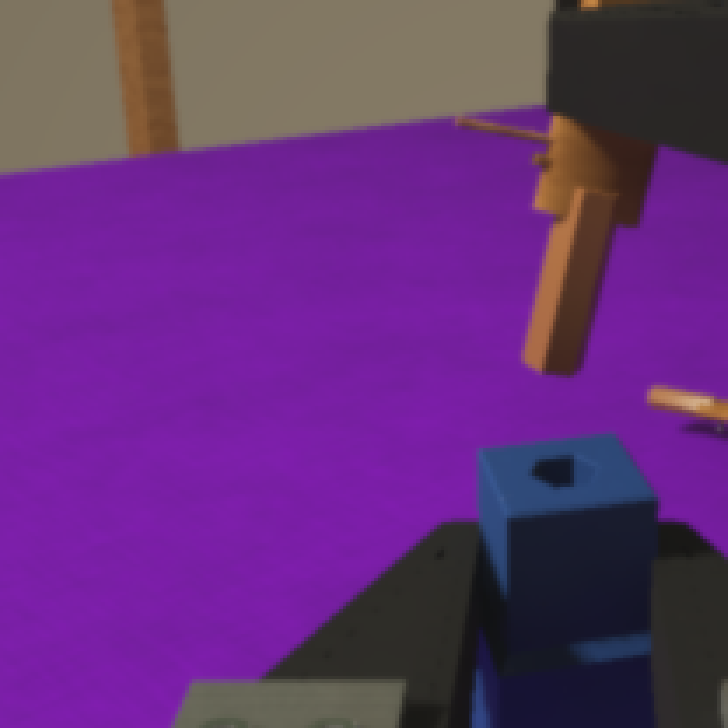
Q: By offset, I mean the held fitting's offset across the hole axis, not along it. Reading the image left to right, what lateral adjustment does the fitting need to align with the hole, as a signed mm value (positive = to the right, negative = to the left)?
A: +1.4 mm
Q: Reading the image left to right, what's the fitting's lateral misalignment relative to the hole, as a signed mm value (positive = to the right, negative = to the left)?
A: -1.4 mm
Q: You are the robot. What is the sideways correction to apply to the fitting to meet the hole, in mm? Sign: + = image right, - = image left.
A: +1.4 mm
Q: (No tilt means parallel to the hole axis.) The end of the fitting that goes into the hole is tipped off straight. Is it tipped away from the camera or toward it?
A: toward
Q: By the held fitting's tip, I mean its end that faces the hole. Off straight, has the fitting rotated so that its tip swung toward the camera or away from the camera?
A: Toward the camera
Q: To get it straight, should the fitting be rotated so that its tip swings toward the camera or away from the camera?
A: Away from the camera
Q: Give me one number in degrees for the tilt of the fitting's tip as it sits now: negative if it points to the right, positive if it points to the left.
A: +12.5°
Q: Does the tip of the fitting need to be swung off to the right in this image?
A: Yes.
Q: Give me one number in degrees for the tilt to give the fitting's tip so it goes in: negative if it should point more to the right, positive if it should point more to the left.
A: -12.5°
